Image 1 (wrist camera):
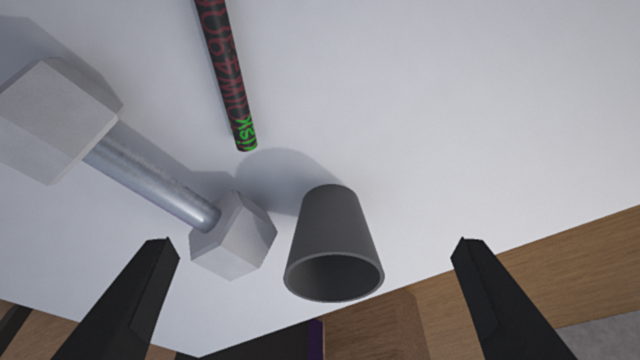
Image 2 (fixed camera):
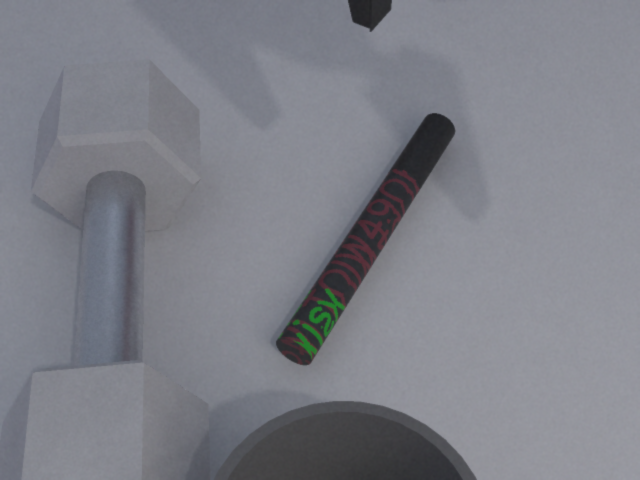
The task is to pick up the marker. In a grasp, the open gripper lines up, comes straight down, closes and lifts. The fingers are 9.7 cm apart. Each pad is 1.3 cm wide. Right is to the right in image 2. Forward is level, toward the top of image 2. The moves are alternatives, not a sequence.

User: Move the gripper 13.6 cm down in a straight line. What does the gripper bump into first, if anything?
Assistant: The marker

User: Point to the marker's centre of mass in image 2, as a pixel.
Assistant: (373, 228)

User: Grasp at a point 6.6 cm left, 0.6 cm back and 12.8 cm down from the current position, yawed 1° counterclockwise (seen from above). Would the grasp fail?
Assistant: No.

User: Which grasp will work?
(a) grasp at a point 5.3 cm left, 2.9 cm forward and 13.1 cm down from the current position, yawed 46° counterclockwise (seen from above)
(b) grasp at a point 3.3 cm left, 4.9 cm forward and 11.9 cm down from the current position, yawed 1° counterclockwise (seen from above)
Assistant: (a)

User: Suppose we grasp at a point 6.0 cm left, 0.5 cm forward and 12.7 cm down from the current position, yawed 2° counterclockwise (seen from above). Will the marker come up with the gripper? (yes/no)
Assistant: yes
